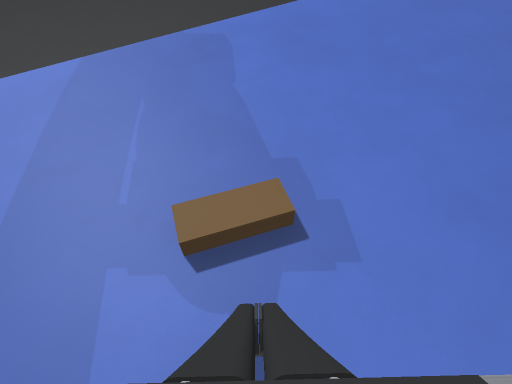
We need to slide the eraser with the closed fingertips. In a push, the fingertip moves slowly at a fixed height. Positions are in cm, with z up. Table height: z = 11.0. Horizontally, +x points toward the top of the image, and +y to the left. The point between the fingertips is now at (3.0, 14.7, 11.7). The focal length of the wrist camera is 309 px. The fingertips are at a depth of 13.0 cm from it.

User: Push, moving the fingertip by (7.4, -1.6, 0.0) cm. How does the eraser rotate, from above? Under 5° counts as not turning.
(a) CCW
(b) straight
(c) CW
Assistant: a

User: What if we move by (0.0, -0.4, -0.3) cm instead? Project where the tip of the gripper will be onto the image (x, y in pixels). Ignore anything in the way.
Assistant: (267, 322)

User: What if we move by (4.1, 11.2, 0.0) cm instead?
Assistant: (38, 238)
